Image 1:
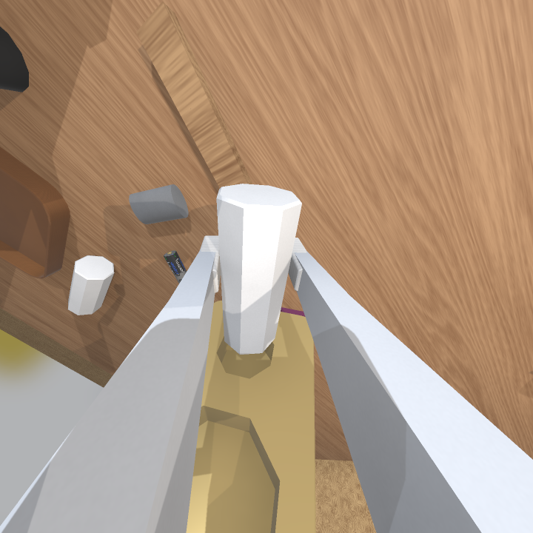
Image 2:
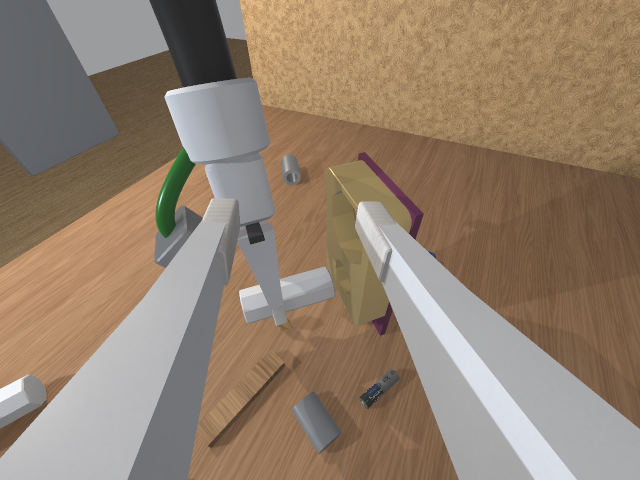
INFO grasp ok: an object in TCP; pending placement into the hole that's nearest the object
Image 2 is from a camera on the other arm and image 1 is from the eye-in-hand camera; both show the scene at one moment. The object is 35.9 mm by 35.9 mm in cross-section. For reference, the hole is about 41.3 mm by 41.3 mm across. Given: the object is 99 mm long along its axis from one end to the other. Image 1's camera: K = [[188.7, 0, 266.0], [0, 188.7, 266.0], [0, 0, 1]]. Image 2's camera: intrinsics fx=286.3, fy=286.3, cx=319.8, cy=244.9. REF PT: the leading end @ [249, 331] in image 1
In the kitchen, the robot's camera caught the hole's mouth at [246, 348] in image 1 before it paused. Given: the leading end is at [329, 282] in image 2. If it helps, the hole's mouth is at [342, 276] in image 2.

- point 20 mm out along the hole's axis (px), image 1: [246, 332]
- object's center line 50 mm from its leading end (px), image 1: [253, 279]
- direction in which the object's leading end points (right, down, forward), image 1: [-0.09, 0.82, 0.57]
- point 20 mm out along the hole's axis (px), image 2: [326, 282]
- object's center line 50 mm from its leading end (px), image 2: [287, 294]
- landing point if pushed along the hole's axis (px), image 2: [342, 278]
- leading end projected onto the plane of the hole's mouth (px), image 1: [249, 344]
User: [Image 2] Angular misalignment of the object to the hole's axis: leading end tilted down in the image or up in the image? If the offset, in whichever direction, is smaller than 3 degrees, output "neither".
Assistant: neither
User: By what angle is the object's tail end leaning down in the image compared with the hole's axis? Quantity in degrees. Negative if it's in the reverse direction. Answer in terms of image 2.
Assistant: -1.4
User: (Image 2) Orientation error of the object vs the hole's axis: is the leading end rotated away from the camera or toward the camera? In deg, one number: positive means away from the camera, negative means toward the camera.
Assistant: -0.6
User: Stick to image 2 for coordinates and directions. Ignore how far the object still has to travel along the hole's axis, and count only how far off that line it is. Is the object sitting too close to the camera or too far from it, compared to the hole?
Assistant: Too far
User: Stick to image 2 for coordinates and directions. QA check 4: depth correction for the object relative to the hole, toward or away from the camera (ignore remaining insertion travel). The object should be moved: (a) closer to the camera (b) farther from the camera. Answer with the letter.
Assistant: a
